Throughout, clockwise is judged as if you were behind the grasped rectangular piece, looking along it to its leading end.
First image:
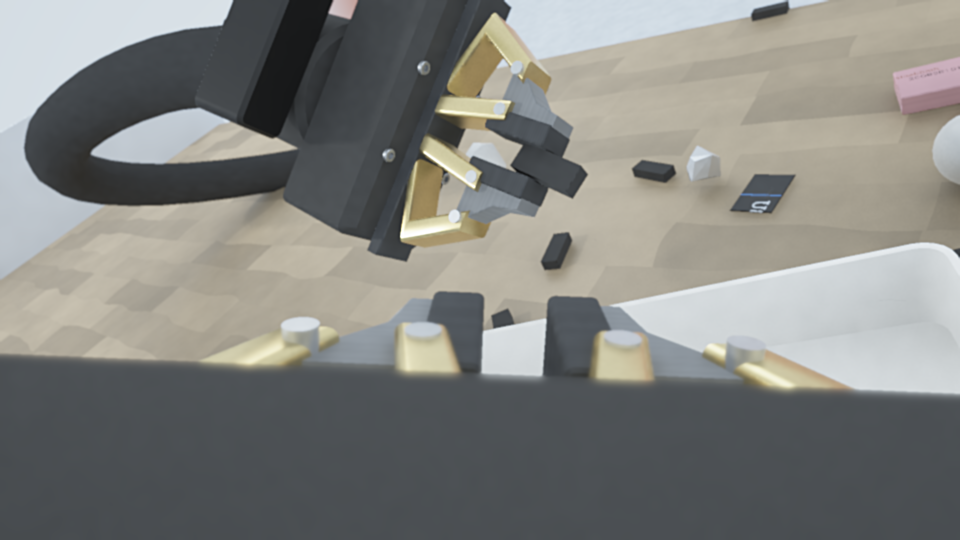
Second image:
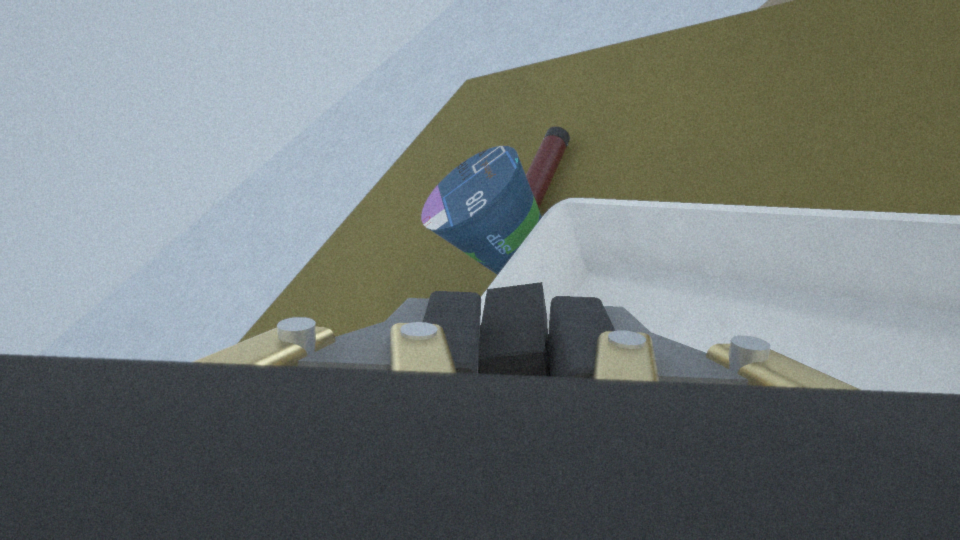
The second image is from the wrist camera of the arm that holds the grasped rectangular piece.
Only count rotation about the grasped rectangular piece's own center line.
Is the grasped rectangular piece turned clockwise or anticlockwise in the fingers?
anticlockwise
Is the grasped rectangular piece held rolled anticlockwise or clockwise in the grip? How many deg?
12° anticlockwise
